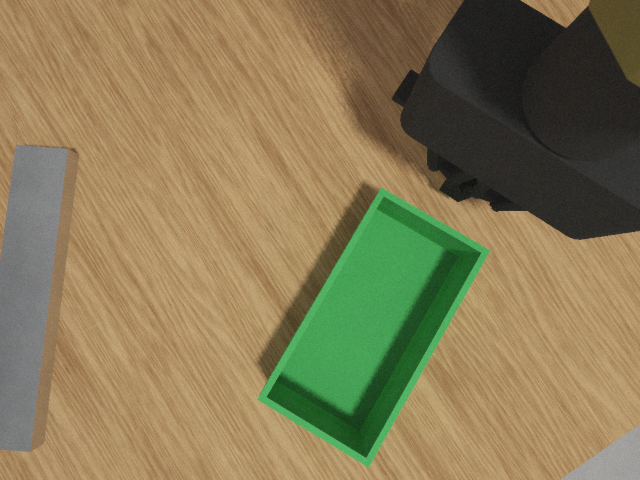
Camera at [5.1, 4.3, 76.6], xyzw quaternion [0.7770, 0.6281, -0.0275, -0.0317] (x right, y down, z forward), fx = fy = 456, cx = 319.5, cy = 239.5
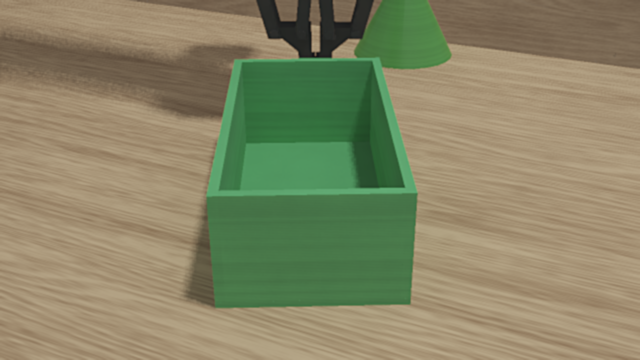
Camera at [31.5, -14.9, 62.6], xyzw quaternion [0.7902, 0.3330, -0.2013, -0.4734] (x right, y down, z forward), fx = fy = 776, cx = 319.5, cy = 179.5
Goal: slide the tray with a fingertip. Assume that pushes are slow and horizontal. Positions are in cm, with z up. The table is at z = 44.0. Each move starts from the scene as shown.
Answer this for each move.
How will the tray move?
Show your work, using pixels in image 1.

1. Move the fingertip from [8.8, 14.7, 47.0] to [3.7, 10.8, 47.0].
Center of mass: [369, 319]
Path: [491, 301] to [415, 237]
Looking along the push, its line passes 6.0 cm right of the center of mass.
Pushing on the right turns it counterclockwise.
Answer: It slides, and turns counterclockwise by about 30° (seen from above).

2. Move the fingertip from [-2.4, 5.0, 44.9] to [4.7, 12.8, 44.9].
Center of mass: [369, 319]
Path: [310, 172] to [439, 247]
Looking along the push, its line passes 6.7 cm left of the center of mass.
Pushing on the left turns it clockwise.
Answer: It slides, and turns clockwise by about 45° (seen from above).

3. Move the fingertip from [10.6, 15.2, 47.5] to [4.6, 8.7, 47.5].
Center of mass: [369, 319]
Path: [510, 327] to [387, 255]
Looking along the push, its line passes 4.1 cm right of the center of mass.
Pushing on the right turns it counterclockwise.
Answer: It slides, and turns counterclockwise by about 35° (seen from above).

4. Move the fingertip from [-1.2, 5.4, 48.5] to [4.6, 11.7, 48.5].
Center of mass: [369, 319]
Path: [317, 175] to [437, 245]
Looking along the push, its line passes 6.1 cm left of the center of mass.
Pushing on the left turns it clockwise.
Answer: It slides, and turns clockwise by about 30° (seen from above).

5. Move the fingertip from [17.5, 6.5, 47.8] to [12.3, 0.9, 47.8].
Center of mass: [369, 319]
Path: [400, 471] to [292, 405]
Looking along the push, its line passes 6.9 cm left of the center of mass.
Pushing on the left turns it clockwise.
Answer: It slides, and turns clockwise by about 30° (seen from above).

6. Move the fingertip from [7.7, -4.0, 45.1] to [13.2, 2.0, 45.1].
Center of mass: [369, 319]
Path: [210, 341] to [314, 403]
Looking along the push, its line passes 6.8 cm right of the center of mass.
Pushing on the right turns it counterclockwise.
Answer: It slides, and turns counterclockwise by about 30° (seen from above).

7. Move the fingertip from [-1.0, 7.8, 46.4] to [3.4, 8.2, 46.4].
Center of mass: [369, 319]
Path: [353, 178] to [373, 240]
Looking along the push, its line passes 1.8 cm left of the center of mass.
Pushing on the left turns it clockwise.
Answer: It slides, and turns clockwise by about 15° (seen from above).
